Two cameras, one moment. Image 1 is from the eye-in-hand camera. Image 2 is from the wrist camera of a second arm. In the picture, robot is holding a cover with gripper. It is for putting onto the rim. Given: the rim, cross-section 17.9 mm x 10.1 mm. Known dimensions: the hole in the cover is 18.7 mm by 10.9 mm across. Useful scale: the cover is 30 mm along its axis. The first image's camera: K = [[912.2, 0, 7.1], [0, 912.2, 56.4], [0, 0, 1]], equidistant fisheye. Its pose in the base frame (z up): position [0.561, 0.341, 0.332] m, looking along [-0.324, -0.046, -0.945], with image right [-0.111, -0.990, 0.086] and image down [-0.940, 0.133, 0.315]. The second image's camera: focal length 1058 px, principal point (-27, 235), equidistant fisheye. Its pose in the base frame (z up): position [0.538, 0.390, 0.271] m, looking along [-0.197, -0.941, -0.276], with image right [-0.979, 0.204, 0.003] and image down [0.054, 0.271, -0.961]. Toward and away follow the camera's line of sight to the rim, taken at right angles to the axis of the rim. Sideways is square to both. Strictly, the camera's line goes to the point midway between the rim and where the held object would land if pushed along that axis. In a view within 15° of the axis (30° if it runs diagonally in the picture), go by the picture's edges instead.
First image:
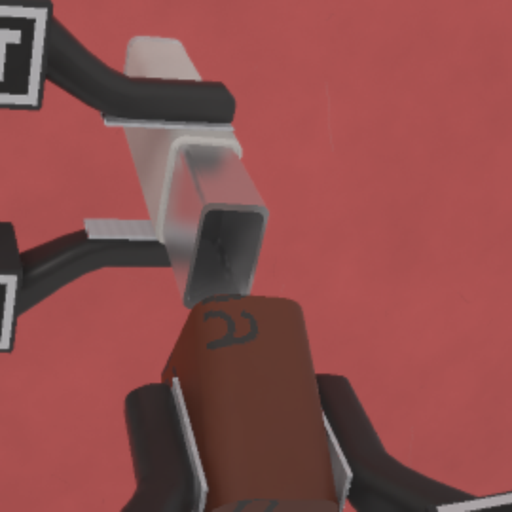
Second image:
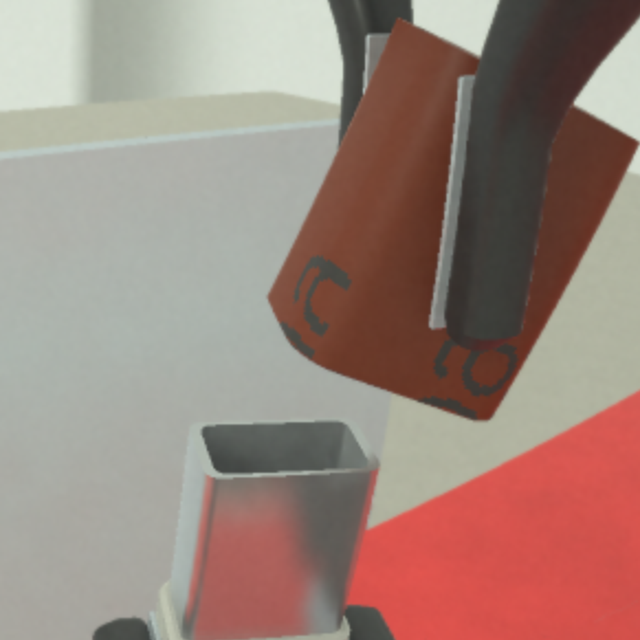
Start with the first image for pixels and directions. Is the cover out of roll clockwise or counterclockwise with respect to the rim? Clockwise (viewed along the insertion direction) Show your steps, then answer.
Across its leading end, its midline runs from (175, 341) to (282, 348)
Matched to the rim, that would run from (174, 342) to (282, 346)
So it's rolled about 2° clockwise
Answer: Clockwise

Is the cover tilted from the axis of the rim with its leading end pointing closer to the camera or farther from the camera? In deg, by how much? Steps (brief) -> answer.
If it were straight, the cover would be seen about 38° from end-on
It's seen about 56° from end-on
Its back end leans 56 - 38 = 18° farther from the camera, so its leading end points closer to the camera
Answer: Closer, 18°

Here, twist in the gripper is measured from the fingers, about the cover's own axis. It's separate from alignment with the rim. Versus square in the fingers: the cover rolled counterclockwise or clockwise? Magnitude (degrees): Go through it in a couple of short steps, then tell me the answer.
Across its leading end, its midline runs from (175, 341) to (282, 348)
Square in the fingers, that would run from (174, 345) to (284, 344)
So it's rolled about 7° clockwise
Answer: Clockwise, 7°

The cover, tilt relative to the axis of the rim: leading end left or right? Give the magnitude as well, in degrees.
Right, 10°

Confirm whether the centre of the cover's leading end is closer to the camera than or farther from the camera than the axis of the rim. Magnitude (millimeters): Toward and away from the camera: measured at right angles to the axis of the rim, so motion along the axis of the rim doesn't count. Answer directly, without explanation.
Farther, 7.9 mm

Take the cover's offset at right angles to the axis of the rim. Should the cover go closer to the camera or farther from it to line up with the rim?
Closer
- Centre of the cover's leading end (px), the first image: (229, 345)
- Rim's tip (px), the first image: (225, 258)
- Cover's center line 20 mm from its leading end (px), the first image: (244, 470)
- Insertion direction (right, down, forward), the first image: [0.00, -0.31, 0.95]
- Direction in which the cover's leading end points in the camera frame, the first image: [0.05, -0.61, 0.79]
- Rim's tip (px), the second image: (284, 446)
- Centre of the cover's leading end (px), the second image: (379, 357)
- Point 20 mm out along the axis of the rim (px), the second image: (311, 258)
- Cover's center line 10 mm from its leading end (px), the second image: (428, 268)
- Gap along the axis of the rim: 9.4 mm
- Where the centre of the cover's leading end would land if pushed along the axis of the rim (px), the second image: (364, 440)
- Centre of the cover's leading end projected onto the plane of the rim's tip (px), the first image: (217, 308)

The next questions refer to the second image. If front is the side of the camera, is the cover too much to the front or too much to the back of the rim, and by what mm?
Too much to the back, 3.7 mm.
